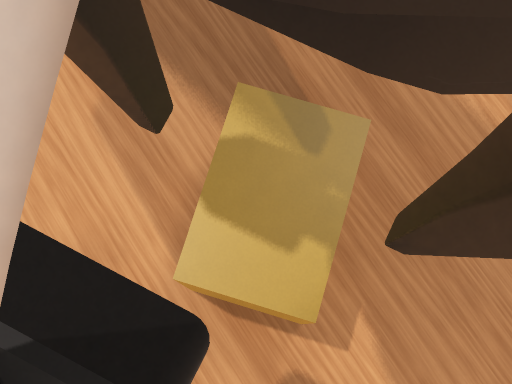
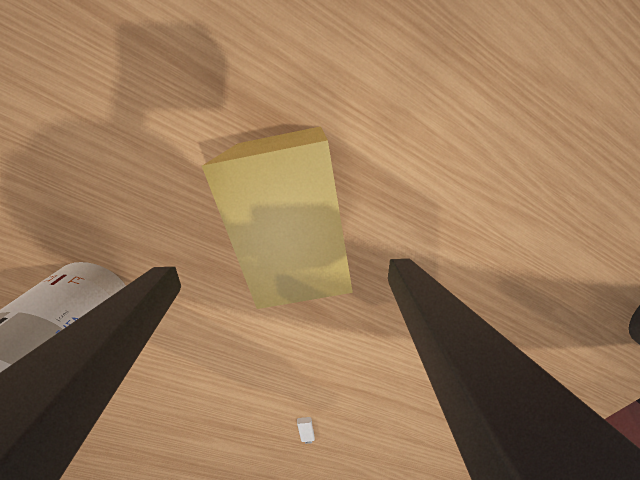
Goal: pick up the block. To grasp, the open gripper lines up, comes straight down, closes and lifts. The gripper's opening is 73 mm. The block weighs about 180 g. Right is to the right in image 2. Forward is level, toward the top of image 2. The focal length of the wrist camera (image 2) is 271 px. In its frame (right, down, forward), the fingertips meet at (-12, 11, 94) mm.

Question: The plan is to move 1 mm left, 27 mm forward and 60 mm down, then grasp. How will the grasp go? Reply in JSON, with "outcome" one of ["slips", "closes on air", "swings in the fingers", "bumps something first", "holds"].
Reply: {"outcome": "holds"}

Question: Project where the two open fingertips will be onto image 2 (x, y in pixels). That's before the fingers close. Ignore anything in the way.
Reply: (215, 160) and (362, 156)

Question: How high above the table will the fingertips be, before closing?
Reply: 25 mm
